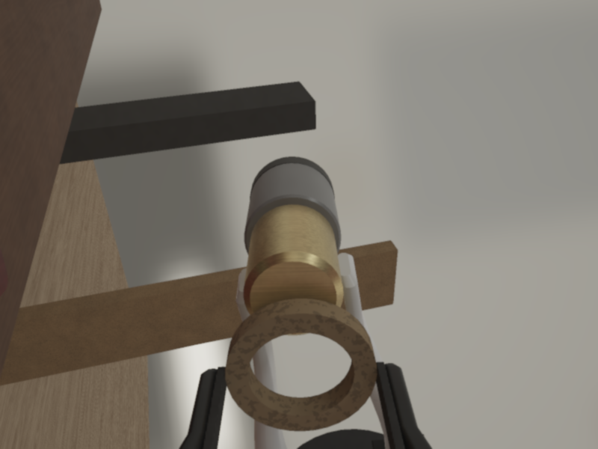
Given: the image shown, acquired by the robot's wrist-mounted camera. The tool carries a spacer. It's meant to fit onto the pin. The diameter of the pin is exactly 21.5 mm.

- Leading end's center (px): [300, 358]
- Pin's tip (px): [293, 299]
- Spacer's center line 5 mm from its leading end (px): [301, 374]
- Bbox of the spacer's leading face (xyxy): [228, 298, 372, 412]
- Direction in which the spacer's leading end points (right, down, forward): [-0.02, -0.44, 0.90]
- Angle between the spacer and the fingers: 0°
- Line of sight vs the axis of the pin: 34°
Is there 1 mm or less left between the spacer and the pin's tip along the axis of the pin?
Yes
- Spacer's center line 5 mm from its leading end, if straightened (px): [301, 374]
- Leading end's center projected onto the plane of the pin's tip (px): [300, 358]
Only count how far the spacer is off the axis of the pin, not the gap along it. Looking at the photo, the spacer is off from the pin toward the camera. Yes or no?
No
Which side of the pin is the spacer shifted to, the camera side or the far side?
The far side, 16 mm.
